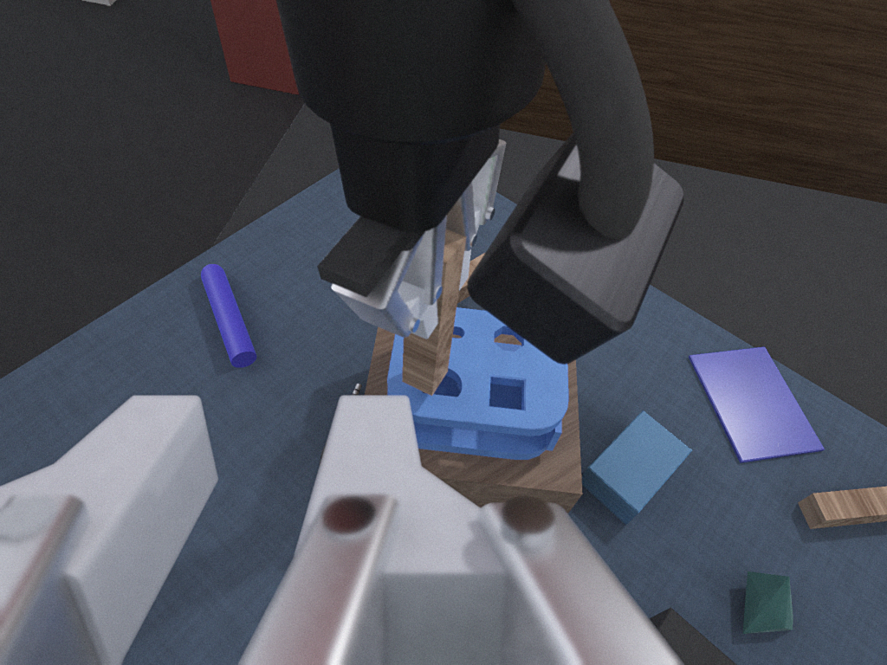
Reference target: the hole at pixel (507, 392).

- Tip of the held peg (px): [425, 376]
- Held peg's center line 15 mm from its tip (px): [426, 356]
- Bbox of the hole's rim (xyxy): [489, 375, 524, 409]
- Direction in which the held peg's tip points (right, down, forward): [-0.07, 0.62, 0.78]
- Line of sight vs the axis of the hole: 31°
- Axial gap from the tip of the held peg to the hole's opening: 6.7 mm
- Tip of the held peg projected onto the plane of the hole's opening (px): [424, 384]

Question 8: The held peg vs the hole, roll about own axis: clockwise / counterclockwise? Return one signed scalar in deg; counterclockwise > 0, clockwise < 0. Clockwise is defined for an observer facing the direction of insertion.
-22

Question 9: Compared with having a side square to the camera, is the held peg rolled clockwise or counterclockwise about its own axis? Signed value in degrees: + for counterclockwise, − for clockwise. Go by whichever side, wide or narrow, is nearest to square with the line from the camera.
-24

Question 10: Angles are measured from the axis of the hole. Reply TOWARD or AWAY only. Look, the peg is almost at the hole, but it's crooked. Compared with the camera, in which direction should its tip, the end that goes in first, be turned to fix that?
AWAY

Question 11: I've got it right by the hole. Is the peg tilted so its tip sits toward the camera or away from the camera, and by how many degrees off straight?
Tip toward the camera, 2°
